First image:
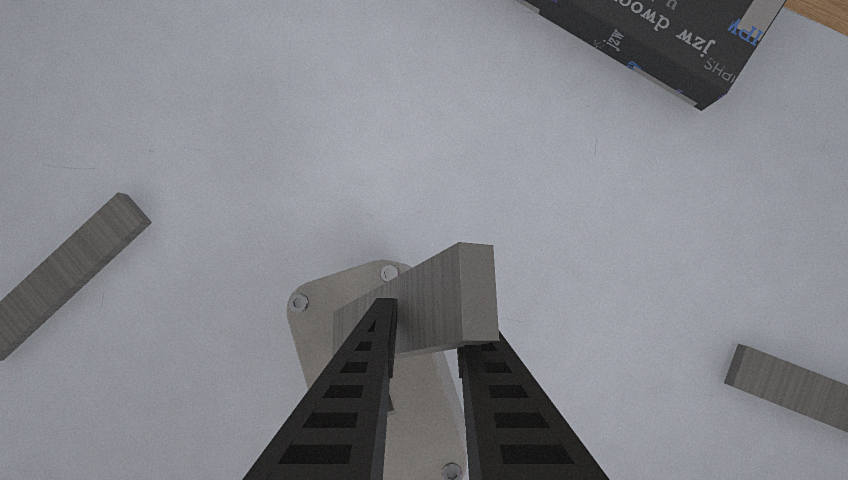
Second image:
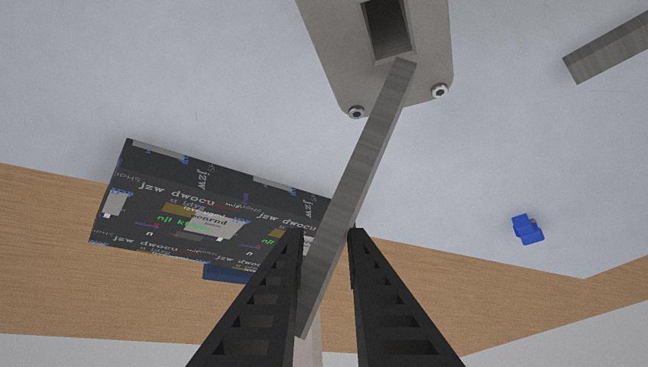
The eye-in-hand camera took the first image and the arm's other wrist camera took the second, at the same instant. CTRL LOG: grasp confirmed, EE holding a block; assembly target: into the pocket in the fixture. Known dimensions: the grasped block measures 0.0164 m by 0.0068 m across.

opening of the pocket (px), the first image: (365, 382)
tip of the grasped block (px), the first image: (343, 339)
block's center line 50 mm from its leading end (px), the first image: (402, 317)
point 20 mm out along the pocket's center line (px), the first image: (352, 397)
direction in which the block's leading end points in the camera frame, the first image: [-0.40, 0.26, 0.88]
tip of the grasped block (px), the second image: (403, 76)
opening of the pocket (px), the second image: (388, 30)
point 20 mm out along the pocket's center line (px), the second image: (398, 75)
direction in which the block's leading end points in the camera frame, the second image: [0.40, -0.85, 0.34]
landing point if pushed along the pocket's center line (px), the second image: (400, 66)
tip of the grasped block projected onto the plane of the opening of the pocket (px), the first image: (346, 337)
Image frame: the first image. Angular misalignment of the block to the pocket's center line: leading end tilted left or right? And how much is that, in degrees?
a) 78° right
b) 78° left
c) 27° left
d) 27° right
c
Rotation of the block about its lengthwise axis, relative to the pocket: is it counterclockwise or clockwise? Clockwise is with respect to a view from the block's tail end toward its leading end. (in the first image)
clockwise
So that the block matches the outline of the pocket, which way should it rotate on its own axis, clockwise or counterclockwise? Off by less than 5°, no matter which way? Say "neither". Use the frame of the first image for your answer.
counterclockwise
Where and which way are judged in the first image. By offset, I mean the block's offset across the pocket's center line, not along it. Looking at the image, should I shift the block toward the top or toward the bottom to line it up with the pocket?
Shift it toward the bottom of the image.
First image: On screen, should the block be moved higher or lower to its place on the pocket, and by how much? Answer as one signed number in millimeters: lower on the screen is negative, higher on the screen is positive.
-13.9 mm
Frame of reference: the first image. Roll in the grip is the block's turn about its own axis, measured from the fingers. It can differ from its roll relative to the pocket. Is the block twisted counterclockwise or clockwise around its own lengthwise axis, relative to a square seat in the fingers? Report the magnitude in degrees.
counterclockwise, 2°
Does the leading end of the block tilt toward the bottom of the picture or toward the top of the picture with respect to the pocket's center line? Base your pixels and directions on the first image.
down
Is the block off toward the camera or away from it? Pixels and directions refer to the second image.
away
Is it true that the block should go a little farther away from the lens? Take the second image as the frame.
No
